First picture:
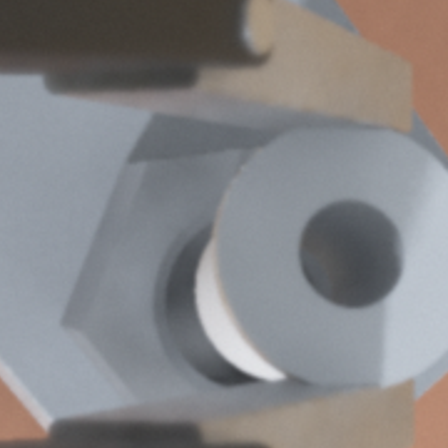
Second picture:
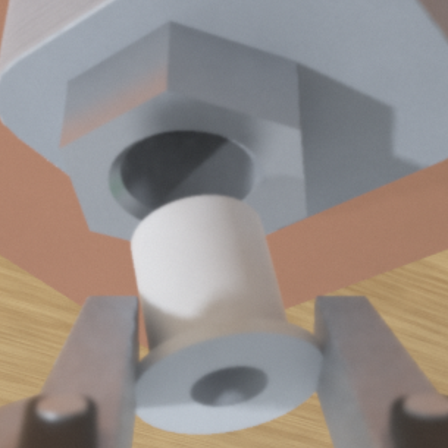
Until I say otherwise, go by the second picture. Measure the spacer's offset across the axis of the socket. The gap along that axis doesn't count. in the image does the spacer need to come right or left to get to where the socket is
left
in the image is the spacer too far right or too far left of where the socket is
too far right
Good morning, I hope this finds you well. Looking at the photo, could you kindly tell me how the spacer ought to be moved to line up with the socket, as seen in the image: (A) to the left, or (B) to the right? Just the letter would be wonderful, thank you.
A
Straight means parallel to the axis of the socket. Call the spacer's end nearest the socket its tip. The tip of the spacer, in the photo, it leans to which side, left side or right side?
left
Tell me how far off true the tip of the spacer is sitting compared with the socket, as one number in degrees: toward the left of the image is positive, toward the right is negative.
11°
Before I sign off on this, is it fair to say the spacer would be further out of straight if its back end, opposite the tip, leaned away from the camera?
No
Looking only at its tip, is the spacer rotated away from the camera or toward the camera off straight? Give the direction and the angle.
Away from the camera, 2°
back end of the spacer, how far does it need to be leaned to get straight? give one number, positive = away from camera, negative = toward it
+2°
